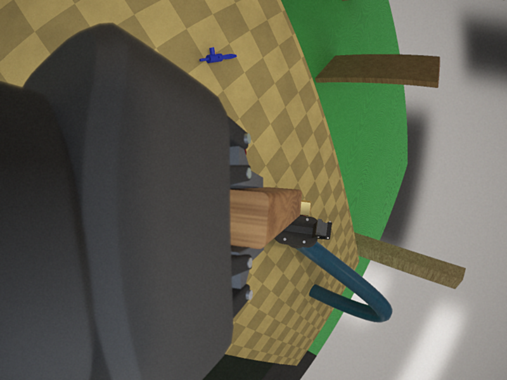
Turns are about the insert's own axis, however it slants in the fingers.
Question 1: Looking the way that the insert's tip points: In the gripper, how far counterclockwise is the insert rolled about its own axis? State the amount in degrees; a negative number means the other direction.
-6

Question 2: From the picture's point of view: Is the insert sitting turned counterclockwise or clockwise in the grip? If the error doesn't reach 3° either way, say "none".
Clockwise

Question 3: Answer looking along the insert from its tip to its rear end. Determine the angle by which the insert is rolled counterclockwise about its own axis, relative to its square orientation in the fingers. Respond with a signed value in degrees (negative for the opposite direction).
6

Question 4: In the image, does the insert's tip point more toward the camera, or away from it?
Away
